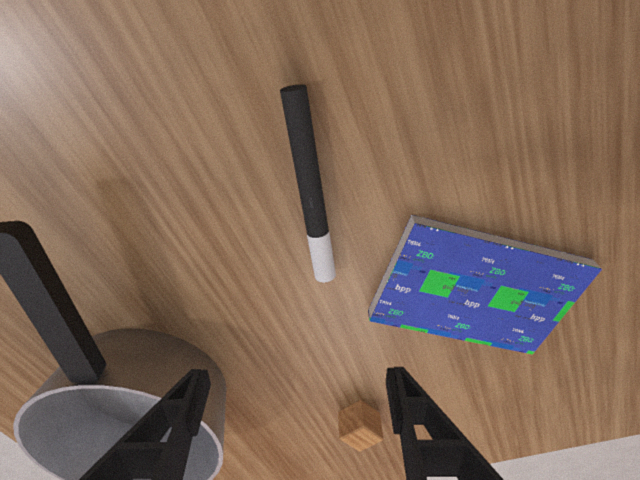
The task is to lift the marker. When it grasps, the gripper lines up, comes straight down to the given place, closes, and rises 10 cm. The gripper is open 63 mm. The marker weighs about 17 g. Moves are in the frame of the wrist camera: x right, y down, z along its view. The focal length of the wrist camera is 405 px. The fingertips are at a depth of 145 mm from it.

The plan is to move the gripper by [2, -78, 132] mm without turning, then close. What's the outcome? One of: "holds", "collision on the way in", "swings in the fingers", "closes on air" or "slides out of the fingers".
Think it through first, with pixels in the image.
Open fingertips: [265, 197] and [357, 195]
Their height above the table: 7 mm
Way in: clear.
The fingers overlap it by 9 mm from their tips.
Width at the pads: 16 mm
Once gripped, the pads press on it about 5° from head-on.
Weight: about 17 g
Center of mass: [311, 195], 2 mm horizontally from the middle of where it's gripped
The pads can hold that.
Answer: holds

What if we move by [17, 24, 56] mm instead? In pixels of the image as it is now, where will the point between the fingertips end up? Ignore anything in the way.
[338, 387]

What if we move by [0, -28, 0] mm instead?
[297, 296]

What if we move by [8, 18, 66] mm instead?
[320, 367]

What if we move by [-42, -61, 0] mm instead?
[178, 203]

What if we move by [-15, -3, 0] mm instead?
[254, 368]

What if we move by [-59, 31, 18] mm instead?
[152, 437]

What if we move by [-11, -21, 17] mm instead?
[271, 308]

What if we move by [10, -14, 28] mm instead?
[324, 321]
